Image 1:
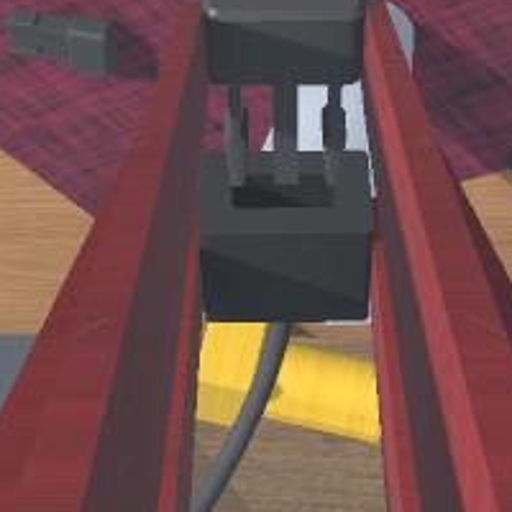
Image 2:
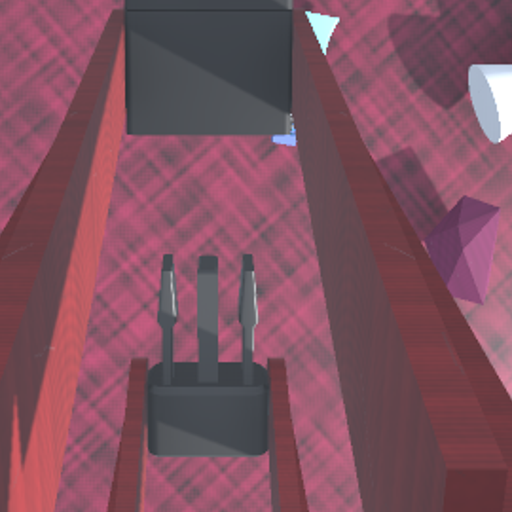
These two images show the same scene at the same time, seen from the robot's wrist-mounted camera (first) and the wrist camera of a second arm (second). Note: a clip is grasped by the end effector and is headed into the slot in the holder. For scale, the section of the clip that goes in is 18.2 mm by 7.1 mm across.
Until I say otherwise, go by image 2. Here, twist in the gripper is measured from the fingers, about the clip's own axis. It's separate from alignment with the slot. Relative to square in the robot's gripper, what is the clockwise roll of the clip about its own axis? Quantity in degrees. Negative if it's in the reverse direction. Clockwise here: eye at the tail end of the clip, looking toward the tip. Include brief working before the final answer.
Across its tip, its midline runs from [162, 262] to [253, 262]
Square in the fingers, that would run from [162, 262] to [253, 262]
So it's rolled about 0°
Final answer: 0

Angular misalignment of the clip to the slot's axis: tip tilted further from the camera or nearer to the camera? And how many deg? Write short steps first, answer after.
Tip at [207, 262]
30 mm back along its center line: [207, 414]
If it were straight, that would be at [207, 414]
The difference has a component of 0.0 px further from the camera
At about 3.23 px/mm, that's 0.0 / 3.23 = 0.0 mm
Its tail end leans asin(0.0 / 30) = 0° that way
Final answer: 0°

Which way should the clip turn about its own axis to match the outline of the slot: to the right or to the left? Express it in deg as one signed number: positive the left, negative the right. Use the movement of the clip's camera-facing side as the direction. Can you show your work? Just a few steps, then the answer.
Across its tip, its midline runs from [162, 262] to [253, 262]
Matched to the slot, that would run from [162, 262] to [253, 262]
So it's rolled about 0°
Final answer: 0

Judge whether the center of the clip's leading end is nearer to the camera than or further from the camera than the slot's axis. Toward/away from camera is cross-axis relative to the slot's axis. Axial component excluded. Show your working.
Image 2: tip at [207, 262], slot at [208, 120]
Image 1: tip at [285, 169], slot at [285, 190]
Let g be the gap along the axis, d the offset away from image 2's camera, and s the offset to the right in image 2
s ≈ -0.1 mm
In image 2 it looks 25.4 mm out along the axis: 0.96 g - 0.28 d = 25.4
In image 1 it looks 3.3 mm out along the axis: 0.66 g + 0.75 d = 3.3
Solving: g = 22.1 mm, d = -15.0 mm
Final answer: Nearer
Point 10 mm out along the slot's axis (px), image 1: [284, 151]
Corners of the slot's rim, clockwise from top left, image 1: [231, 174], [338, 173], [339, 207], [230, 208]
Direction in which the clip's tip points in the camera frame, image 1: [0.01, 0.77, 0.64]
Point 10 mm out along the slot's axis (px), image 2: [208, 170]
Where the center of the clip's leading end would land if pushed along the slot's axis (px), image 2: [207, 144]
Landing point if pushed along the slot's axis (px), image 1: [286, 258]
